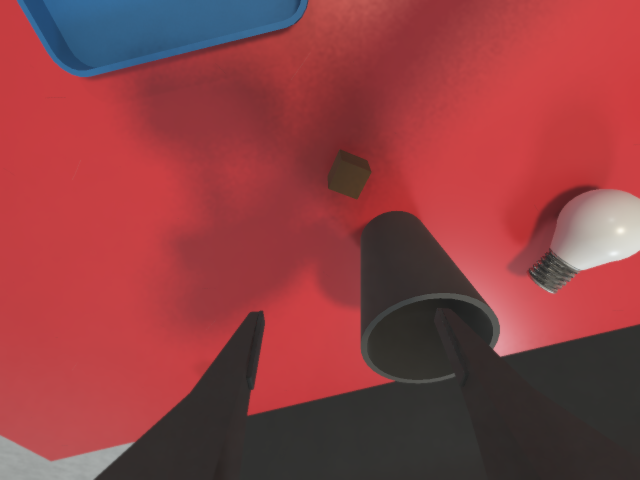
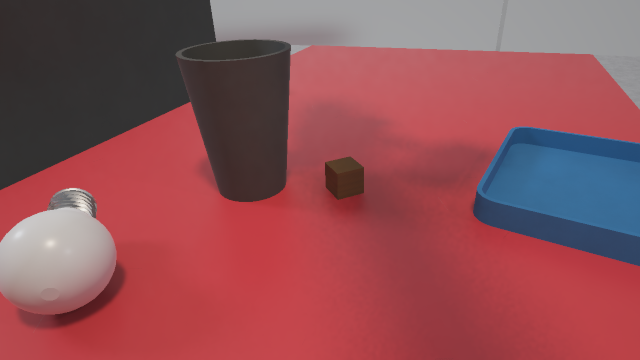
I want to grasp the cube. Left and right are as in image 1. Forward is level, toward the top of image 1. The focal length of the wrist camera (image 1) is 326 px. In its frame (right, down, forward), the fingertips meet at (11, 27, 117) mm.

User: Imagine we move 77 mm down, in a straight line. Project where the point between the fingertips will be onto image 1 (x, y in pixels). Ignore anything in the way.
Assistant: (338, 211)

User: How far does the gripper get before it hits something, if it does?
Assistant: All the way

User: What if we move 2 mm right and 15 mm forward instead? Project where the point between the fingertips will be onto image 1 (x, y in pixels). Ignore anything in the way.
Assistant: (358, 282)

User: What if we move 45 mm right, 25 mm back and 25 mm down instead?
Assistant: (438, 312)

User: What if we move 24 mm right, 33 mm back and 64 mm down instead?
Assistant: (379, 271)
